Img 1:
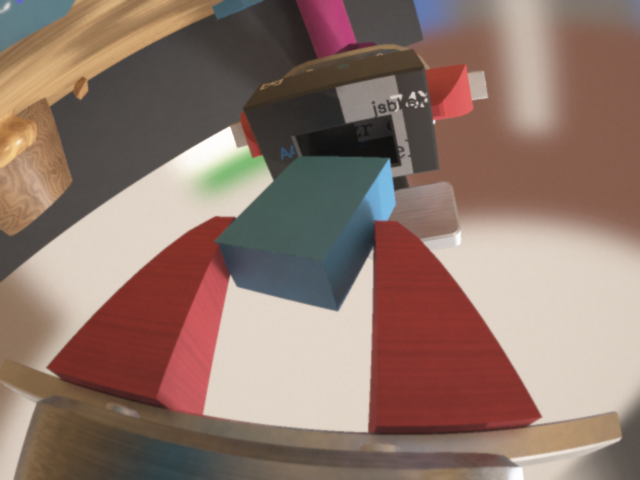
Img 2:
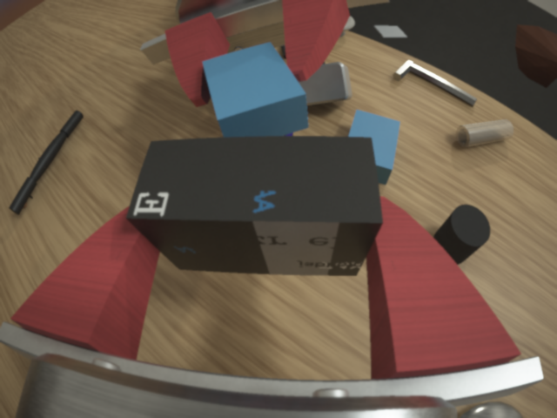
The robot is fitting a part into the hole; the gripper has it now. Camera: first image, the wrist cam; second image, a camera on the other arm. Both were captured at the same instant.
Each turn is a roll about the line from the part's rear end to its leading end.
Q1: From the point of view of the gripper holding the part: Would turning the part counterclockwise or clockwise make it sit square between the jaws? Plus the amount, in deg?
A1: 11.6° clockwise
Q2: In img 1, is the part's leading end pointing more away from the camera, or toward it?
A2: Away
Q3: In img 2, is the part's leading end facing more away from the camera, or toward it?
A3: Toward
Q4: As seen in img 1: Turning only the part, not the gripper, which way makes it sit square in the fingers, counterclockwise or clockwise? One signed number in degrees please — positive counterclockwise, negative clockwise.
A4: -11.6
